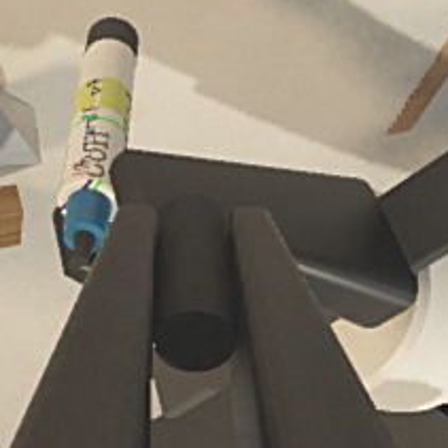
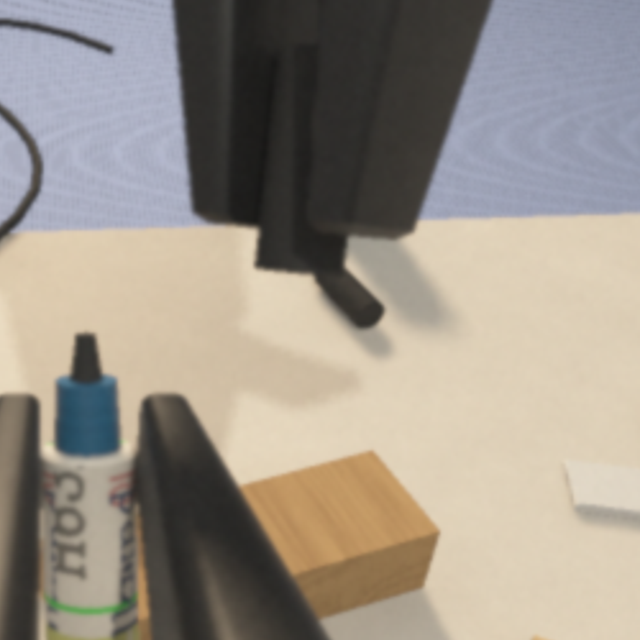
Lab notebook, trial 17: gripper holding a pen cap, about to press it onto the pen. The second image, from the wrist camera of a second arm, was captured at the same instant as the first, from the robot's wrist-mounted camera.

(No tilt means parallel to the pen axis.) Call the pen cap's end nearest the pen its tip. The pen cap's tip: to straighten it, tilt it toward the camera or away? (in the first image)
Toward, by 8°.

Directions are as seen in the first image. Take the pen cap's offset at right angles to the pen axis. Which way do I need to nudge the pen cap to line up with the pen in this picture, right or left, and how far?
Left, 20 mm

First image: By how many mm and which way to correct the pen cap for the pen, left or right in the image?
20 mm left

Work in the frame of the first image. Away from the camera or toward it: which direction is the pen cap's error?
Toward the camera.
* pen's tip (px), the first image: [81, 262]
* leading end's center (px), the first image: [190, 220]
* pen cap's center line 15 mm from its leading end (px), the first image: [192, 276]
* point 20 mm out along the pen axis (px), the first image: [69, 345]
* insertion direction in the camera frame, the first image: [0.05, -0.64, 0.77]
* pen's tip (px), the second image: [85, 334]
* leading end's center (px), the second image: [298, 273]
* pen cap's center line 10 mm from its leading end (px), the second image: [306, 199]
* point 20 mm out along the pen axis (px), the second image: [82, 189]
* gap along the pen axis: 8 mm
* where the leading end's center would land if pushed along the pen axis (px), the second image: [297, 330]
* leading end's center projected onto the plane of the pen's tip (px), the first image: [190, 190]

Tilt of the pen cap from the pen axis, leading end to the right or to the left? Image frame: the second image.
left
